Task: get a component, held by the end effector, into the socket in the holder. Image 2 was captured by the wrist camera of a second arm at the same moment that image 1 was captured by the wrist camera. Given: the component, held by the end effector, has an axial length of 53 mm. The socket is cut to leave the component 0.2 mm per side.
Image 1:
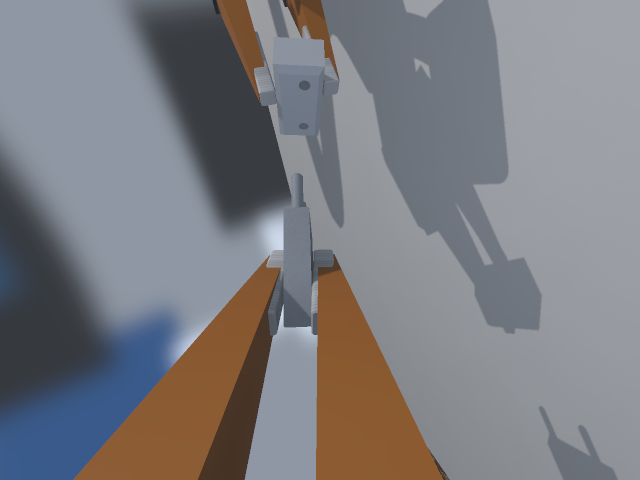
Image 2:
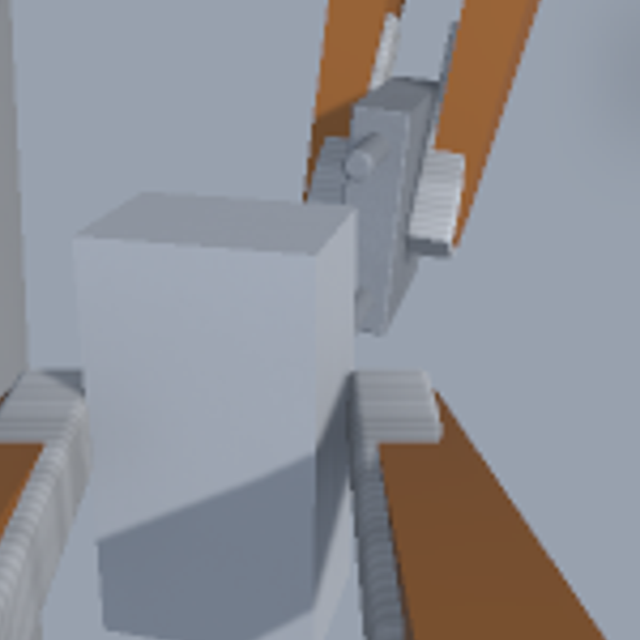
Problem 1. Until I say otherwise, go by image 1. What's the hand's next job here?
Twist the component 4° clockwise, as seen from its rear end. Shift the component 2.2 mm right. Then guide it straight in.
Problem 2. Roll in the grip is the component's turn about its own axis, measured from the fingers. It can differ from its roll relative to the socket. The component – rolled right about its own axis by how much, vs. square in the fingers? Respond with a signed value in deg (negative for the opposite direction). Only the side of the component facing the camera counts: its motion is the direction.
0
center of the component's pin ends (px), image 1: (299, 190)
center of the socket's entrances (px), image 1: (304, 108)
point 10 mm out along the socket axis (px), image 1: (304, 125)
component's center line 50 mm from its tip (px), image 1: (302, 316)
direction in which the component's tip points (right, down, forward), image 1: [-0.04, -0.96, 0.29]
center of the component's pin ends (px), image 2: (348, 251)
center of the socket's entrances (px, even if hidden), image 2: (235, 374)
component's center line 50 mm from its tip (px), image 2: (403, 177)
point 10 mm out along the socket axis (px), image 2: (263, 339)
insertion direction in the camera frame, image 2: [-0.26, 0.36, -0.90]
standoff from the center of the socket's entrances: 43.1 mm
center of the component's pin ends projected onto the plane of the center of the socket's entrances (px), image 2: (256, 375)
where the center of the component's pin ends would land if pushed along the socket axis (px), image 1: (299, 107)
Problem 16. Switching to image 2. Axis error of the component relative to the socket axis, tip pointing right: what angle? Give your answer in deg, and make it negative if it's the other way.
1
